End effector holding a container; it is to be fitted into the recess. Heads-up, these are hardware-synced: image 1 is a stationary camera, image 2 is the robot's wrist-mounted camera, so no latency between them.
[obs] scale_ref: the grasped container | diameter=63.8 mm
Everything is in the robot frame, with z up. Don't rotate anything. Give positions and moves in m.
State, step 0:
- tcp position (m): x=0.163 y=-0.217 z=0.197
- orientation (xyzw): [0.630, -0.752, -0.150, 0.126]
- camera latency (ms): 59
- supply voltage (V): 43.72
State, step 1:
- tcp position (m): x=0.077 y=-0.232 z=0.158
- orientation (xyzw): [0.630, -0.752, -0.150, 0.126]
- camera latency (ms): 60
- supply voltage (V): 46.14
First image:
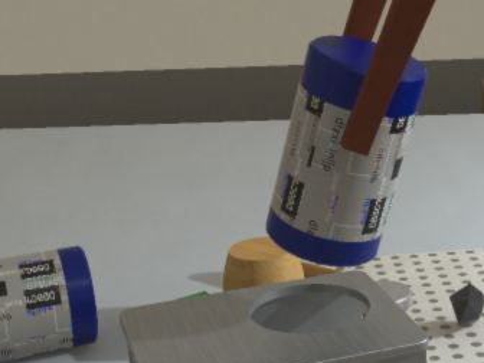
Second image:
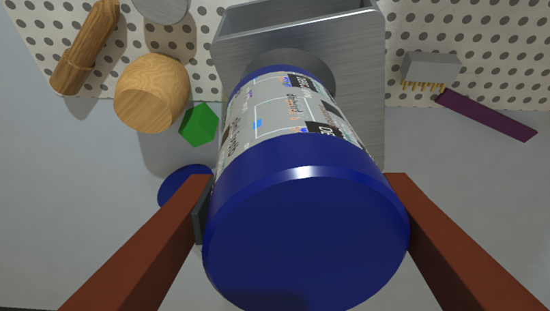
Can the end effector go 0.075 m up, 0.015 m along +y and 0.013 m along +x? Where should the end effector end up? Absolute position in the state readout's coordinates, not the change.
x=0.090 y=-0.217 z=0.233
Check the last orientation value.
[0.630, -0.752, -0.150, 0.126]
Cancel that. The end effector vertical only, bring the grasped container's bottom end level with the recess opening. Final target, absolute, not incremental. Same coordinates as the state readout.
x=0.077 y=-0.232 z=0.120
